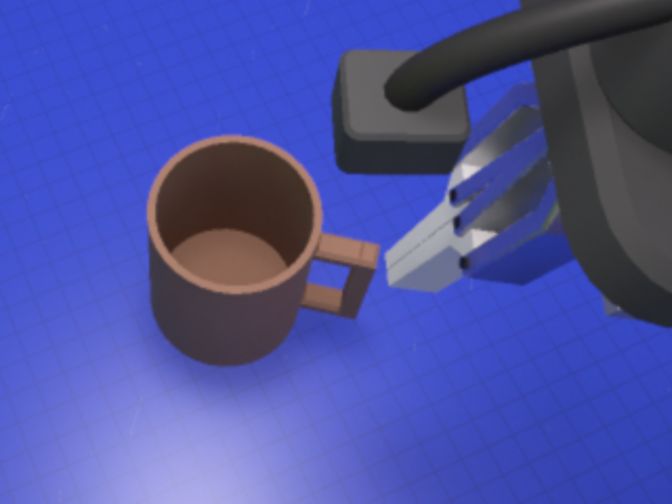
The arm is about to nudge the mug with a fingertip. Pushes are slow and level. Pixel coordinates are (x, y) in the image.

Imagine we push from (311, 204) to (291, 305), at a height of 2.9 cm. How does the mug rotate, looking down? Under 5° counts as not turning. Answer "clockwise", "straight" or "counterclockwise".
clockwise
